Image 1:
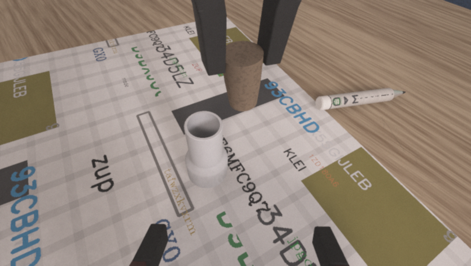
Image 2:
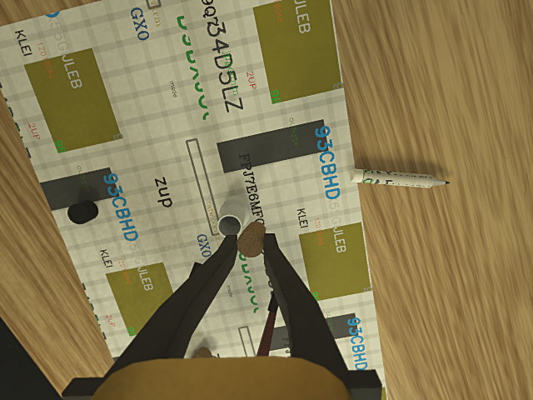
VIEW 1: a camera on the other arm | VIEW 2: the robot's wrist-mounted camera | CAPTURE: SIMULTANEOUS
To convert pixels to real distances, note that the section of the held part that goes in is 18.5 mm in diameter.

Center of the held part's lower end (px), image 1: (243, 100)
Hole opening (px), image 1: (203, 124)
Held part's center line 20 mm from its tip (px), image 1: (242, 72)
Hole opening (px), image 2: (229, 226)
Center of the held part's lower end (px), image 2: (256, 230)
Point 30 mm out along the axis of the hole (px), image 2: (224, 239)
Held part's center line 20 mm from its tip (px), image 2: (252, 239)
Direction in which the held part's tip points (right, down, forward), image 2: [0.10, -0.23, 0.97]
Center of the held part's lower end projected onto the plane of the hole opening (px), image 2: (256, 225)
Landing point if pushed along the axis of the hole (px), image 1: (241, 115)
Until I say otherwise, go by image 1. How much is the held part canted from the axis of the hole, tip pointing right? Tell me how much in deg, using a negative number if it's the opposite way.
6
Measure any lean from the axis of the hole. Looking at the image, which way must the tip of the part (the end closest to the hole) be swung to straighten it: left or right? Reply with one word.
left
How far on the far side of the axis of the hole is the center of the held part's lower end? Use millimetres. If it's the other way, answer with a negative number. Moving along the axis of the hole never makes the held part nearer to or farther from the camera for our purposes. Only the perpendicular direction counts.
7.6
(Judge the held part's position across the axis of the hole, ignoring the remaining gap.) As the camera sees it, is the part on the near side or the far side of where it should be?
the far side
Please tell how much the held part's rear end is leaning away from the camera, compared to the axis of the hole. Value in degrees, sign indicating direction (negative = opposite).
-1
